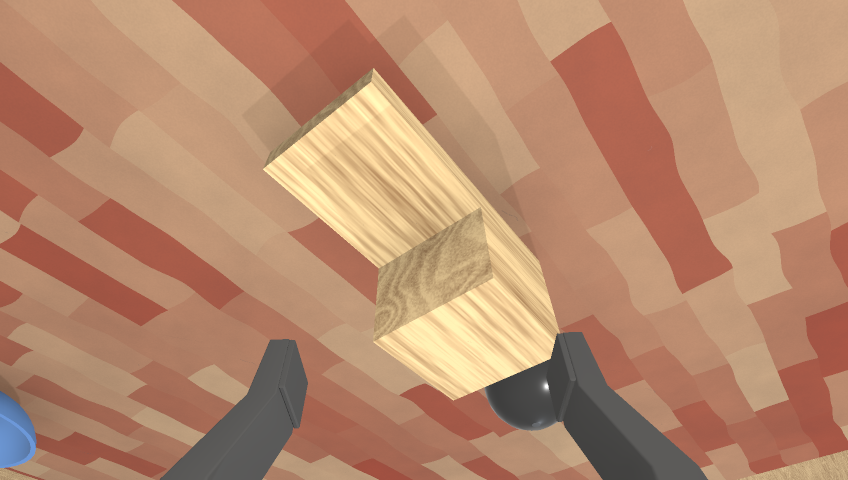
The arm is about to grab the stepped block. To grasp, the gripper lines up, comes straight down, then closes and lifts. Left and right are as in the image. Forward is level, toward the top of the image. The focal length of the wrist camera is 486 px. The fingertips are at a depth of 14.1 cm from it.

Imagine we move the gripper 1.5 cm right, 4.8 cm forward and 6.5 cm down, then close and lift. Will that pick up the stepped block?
No

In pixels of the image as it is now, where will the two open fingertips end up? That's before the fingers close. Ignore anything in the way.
[360, 107] and [578, 102]

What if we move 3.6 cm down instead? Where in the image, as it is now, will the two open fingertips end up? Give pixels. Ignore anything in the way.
[320, 273] and [528, 268]

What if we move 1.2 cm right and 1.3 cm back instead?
[347, 385] and [582, 380]
